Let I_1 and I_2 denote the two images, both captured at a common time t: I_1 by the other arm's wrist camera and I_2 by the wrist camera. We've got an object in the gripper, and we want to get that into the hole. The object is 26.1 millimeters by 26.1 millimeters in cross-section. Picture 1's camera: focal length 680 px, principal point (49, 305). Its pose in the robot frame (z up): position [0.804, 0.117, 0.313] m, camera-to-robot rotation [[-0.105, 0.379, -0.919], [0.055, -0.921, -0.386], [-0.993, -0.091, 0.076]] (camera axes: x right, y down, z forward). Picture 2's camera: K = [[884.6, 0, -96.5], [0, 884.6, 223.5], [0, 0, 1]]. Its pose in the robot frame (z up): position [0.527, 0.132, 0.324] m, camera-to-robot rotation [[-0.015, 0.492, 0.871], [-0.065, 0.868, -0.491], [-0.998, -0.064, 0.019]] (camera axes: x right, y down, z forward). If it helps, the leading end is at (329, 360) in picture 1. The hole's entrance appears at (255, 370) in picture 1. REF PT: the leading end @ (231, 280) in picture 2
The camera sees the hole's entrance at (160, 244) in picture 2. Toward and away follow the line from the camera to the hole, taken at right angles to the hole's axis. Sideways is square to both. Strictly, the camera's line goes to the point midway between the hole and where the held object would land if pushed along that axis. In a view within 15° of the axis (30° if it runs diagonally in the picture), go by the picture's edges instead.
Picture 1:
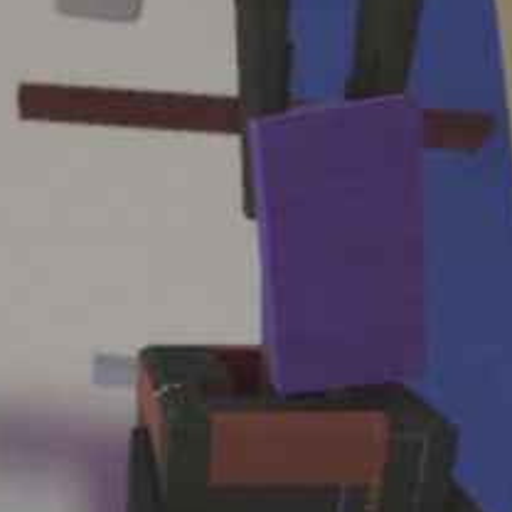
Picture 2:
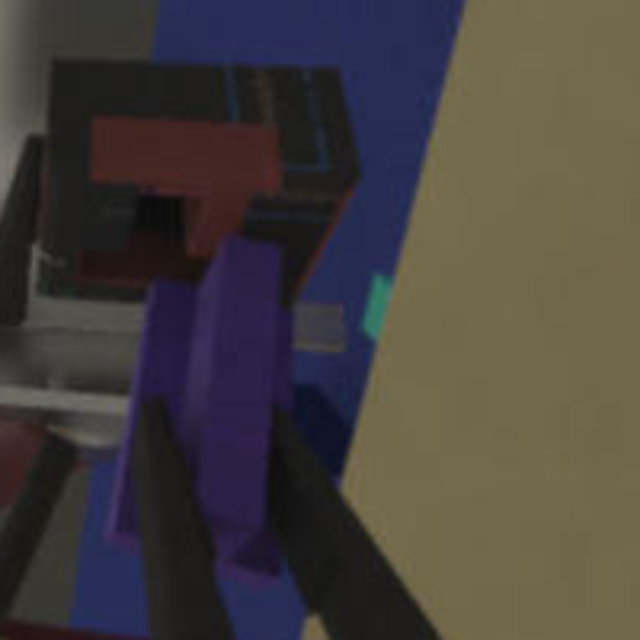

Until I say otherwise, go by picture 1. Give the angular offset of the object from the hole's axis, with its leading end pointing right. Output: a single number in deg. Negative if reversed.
+8.7

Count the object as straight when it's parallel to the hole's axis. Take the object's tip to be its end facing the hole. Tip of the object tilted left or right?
Right

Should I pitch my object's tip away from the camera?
No.

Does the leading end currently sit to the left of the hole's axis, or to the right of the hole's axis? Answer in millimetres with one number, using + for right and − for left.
+14

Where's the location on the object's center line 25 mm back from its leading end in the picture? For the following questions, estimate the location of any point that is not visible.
(322, 240)

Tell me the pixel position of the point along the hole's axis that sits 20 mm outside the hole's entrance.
(263, 278)

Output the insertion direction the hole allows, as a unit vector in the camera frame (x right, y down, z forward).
[0.00, 0.96, 0.26]

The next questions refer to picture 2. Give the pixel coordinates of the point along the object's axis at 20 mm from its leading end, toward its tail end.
(221, 374)

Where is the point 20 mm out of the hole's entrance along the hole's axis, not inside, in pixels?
(165, 337)

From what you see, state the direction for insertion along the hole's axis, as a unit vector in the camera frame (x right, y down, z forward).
[0.13, -0.80, 0.59]

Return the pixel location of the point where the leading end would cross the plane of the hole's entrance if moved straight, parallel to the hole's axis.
(230, 262)

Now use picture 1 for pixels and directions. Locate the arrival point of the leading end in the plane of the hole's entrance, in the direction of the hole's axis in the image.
(327, 378)
